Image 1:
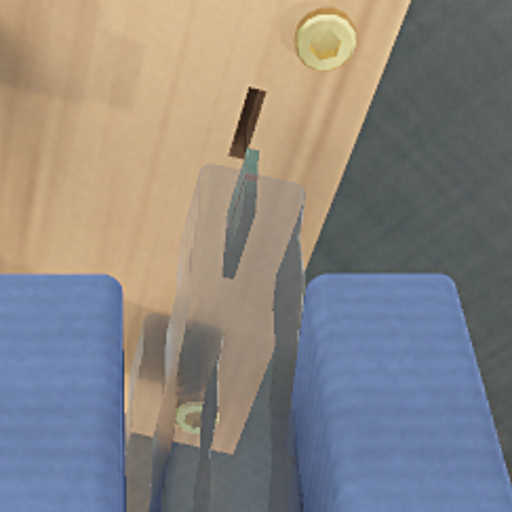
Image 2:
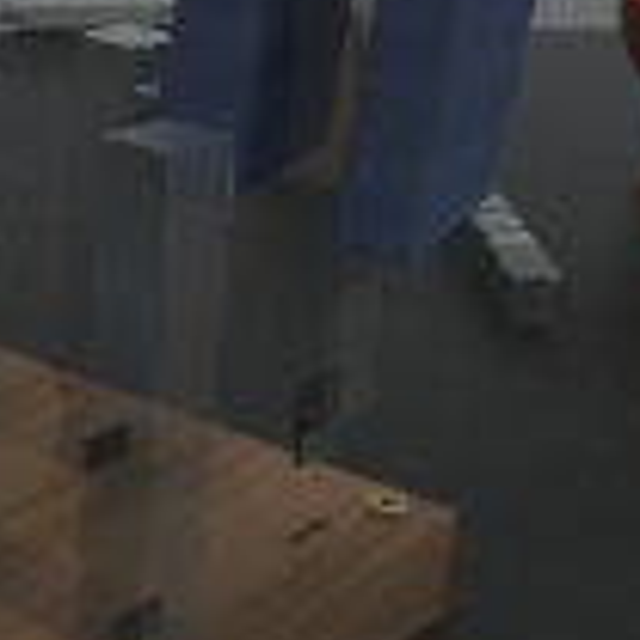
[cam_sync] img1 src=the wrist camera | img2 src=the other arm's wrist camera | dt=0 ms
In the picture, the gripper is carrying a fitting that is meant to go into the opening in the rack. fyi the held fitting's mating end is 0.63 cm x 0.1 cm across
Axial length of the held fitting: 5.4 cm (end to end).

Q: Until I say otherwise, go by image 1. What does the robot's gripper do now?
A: It's lined up and straight, so guide it straight in.
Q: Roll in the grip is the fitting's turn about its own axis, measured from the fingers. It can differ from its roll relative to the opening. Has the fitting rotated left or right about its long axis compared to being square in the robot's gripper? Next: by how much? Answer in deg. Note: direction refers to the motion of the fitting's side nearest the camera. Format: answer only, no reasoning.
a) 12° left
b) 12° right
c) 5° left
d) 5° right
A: b
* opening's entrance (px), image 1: (246, 124)
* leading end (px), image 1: (243, 180)
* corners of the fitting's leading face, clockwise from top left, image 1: (247, 146), (259, 148), (238, 212), (227, 210)
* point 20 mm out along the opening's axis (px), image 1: (236, 267)
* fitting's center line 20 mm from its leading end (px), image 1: (231, 343)
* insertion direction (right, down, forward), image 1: [0.10, -0.72, 0.69]
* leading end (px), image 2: (313, 457)
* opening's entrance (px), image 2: (306, 532)
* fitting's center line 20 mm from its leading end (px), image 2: (330, 275)
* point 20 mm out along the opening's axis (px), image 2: (322, 354)
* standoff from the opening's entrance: 8.5 mm
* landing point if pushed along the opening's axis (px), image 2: (306, 532)
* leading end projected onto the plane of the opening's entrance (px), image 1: (247, 124)
